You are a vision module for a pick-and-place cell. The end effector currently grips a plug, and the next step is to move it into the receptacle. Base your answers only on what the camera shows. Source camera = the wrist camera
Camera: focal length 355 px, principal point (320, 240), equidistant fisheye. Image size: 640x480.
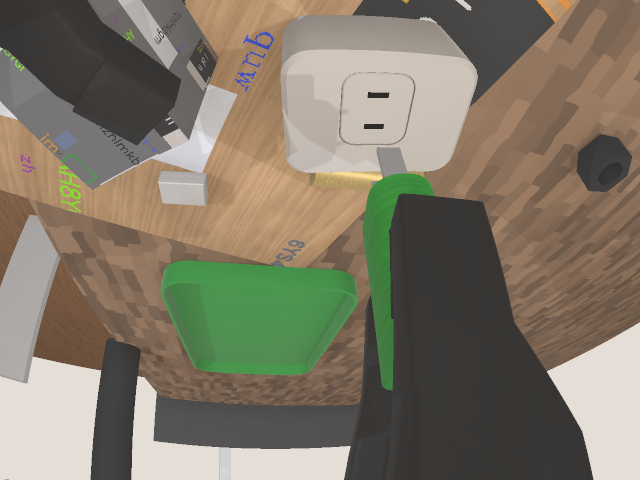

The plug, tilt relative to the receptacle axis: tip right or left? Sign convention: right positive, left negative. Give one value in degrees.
0
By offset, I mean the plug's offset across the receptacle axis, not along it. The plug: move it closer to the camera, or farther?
Closer
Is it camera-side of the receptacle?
No.
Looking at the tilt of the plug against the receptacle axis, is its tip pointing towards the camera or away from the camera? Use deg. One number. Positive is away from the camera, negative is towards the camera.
+2
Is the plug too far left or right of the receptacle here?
left
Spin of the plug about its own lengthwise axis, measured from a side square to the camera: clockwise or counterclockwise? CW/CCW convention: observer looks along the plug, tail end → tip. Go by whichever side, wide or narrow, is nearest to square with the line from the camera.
Clockwise
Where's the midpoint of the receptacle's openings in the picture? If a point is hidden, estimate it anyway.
(376, 111)
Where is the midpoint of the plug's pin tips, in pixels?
(384, 166)
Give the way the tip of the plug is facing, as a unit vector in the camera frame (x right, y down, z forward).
[-0.04, -0.80, 0.59]
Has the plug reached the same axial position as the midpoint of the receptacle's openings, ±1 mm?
No
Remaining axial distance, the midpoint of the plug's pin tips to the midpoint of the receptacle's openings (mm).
24.7 mm
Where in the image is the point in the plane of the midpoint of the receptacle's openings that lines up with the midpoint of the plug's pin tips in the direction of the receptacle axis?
(370, 115)
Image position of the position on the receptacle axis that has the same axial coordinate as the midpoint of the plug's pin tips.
(390, 161)
